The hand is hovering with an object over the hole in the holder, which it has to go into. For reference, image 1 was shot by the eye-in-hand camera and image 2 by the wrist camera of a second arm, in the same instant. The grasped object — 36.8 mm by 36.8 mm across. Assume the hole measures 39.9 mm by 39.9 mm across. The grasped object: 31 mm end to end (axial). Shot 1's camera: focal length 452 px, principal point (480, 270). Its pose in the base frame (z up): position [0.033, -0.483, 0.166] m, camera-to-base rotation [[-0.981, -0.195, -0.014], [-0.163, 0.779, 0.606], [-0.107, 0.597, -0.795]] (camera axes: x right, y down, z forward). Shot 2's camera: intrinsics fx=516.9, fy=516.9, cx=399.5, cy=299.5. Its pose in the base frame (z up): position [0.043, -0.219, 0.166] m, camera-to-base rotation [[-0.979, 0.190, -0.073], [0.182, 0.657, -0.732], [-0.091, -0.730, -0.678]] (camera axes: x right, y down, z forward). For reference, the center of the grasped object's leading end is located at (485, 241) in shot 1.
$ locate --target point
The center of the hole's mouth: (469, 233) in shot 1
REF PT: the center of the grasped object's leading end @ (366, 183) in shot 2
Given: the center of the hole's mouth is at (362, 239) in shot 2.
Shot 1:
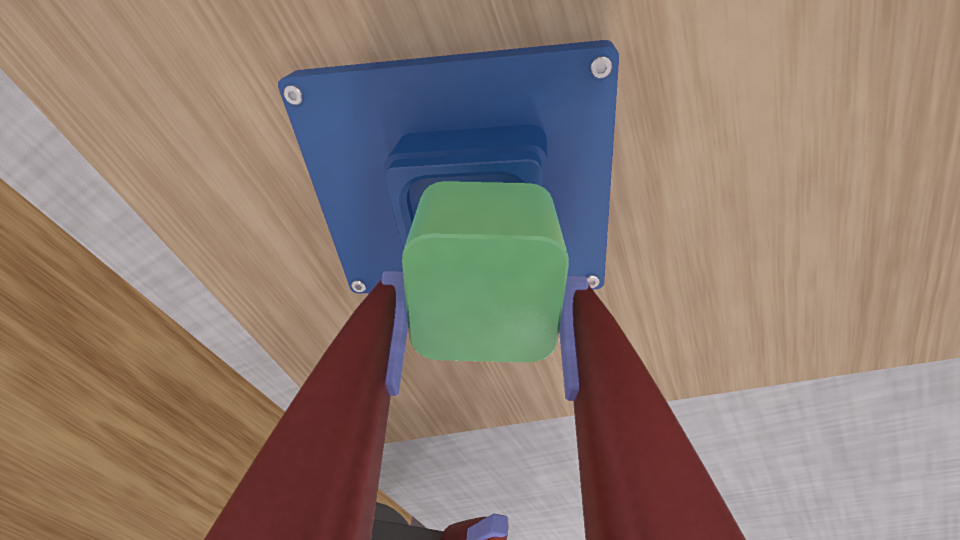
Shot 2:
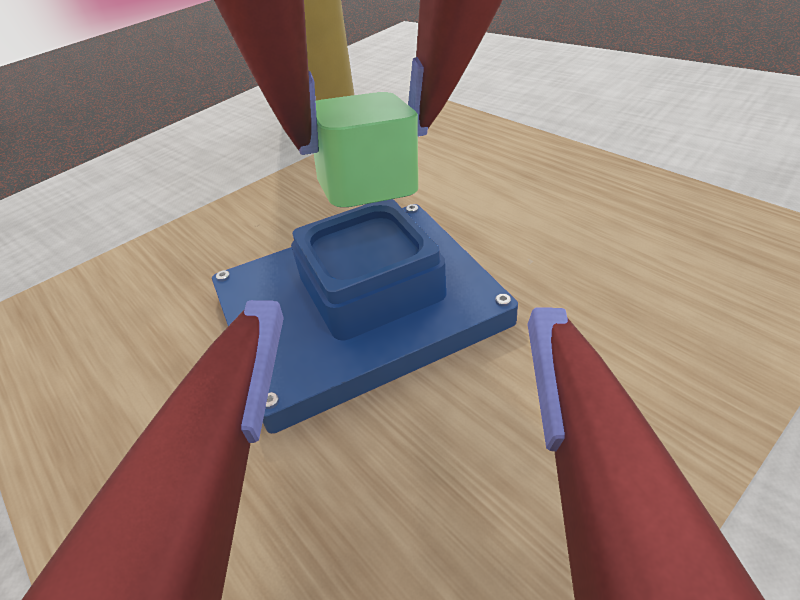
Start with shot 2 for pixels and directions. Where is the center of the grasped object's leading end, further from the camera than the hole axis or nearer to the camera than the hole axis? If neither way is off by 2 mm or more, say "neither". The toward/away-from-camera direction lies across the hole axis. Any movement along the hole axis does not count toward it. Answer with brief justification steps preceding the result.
Shot 2: leading end at (366, 183), hole at (362, 239)
Shot 1: leading end at (485, 241), hole at (469, 233)
Let g be the gap along the axis, d the offset away from shot 2's camera, and s the offset to the right in shot 2
s ≈ 5.3 mm
In shot 2 it looks 22.3 mm out along the axis: 0.81 g + 0.58 d - 0.01 s = 22.3
In shot 1 it looks 1.2 mm out along the axis: 0.55 g - 0.84 d = 1.2
Solving: g = 19.5 mm, d = 11.3 mm
=> further

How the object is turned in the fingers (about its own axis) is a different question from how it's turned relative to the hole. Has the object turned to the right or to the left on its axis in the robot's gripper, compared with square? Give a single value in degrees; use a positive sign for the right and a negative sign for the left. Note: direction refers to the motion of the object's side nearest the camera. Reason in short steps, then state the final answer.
Across its leading end, its midline runs from (324, 191) to (406, 176)
Square in the fingers, that would run from (324, 191) to (406, 176)
So it's rolled about 0°
=> 0

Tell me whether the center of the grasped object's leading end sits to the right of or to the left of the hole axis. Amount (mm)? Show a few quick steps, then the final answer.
Leading end at (366, 183), hole at (362, 239)
Gap along the axis ≈ 19.5 mm
Pushed straight in, it lands at (372, 222)
Its miss has a component of 12.2 px to the right
Scale that way ≈ 2.31 px/mm
Offset = 12.2 / 2.31 = 5.3 mm
=> 5.3 mm right

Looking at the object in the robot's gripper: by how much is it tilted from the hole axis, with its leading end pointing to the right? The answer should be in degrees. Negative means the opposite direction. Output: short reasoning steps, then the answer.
Leading end at (366, 183)
30 mm back along its center line: (360, 110)
If it were straight, that would be at (355, 113)
The difference has a component of 5.3 px to the right
At about 2.64 px/mm, that's 5.3 / 2.64 = 2.0 mm
Its rear end leans asin(2.0 / 30) = 4° that way, so its leading end points to the left
=> -4

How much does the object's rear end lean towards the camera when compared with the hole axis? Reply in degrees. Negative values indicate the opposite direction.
-5

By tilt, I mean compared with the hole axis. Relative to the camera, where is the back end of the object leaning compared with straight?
Away from the camera

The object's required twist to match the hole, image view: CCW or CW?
CCW

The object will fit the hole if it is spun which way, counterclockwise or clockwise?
counterclockwise
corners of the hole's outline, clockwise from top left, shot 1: (400, 182), (525, 175), (530, 278), (422, 280)
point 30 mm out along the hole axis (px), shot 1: (455, 288)
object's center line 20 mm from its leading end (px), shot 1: (484, 279)
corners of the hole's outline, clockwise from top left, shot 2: (303, 231), (385, 203), (426, 247), (336, 282)
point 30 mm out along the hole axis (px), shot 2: (351, 176)
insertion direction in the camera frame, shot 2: [0.09, 0.73, 0.68]
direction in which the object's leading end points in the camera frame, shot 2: [0.04, 0.79, 0.61]
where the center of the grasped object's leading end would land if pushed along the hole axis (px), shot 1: (491, 208)

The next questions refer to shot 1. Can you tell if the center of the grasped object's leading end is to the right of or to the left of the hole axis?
right

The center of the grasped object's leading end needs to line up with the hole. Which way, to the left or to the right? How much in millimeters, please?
5.6 mm left
